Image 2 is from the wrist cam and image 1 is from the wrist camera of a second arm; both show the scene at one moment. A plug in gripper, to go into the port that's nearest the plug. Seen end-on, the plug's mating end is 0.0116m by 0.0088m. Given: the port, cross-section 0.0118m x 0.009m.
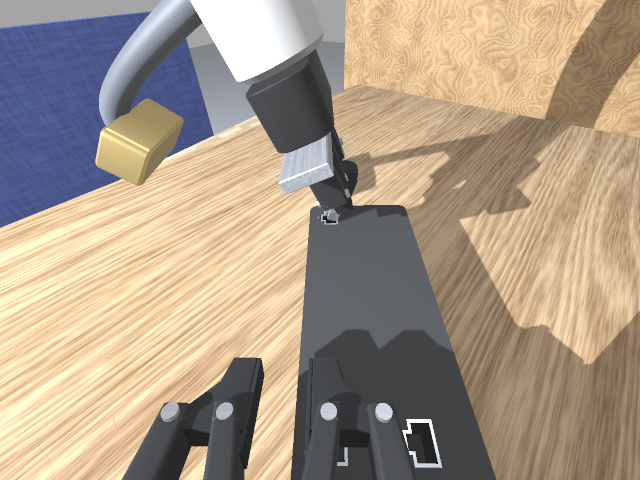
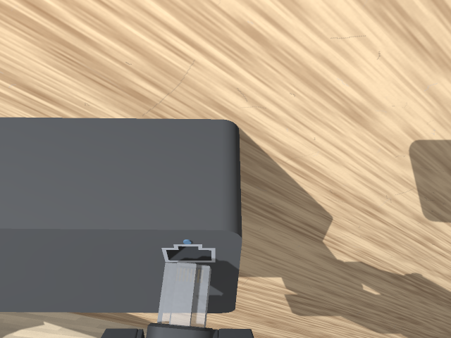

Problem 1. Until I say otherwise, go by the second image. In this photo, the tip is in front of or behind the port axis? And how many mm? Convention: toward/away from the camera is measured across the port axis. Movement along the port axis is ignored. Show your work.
The second image: tip at [189, 265], port at [189, 255]
The first image: tip at [332, 214], port at [331, 217]
Let g be the gap along the axis, d the offset away from the second image's camera, and s the offset to the right in the second image
s ≈ 0.1 mm
In the second image it looks 2.6 mm out along the axis: 0.91 g + 0.41 d = 2.6
In the first image it looks 0.7 mm across the axis (right is positive): 1.0 d + 0.08 s = 0.7
Solving: g = 2.5 mm, d = 0.7 mm
=> Behind, 0.7 mm

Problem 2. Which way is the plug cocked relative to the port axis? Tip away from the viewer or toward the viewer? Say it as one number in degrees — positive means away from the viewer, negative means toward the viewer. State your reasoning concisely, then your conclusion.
If it were straight, the plug would be seen about 67° from end-on
It's seen about 83° from end-on
Its back end leans 83 - 67 = 16° away from the viewer, so its tip points toward the viewer
=> -16

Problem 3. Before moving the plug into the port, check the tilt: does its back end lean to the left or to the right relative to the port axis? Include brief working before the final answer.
Tip at [189, 265]
10 mm back along its center line: [184, 304]
If it were straight, that would be at [186, 303]
The difference has a component of 2.2 px to the left
At about 3.96 px/mm, that's 2.2 / 3.96 = 0.6 mm
Its back end leans asin(0.6 / 10) = 3° that way, so its tip points to the right
=> Left

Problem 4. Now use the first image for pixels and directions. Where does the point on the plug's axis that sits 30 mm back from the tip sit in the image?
[345, 178]

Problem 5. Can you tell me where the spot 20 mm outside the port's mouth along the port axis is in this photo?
[330, 192]

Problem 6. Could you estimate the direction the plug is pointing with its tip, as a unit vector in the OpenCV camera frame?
[-0.24, 0.65, 0.72]

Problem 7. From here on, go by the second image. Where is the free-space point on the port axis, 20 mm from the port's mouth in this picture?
[184, 333]

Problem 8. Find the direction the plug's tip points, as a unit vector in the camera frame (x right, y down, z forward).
[0.09, -0.93, 0.36]

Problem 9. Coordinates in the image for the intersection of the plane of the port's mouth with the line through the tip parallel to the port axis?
[189, 256]

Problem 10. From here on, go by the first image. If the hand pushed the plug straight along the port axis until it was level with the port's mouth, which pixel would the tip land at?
[332, 217]
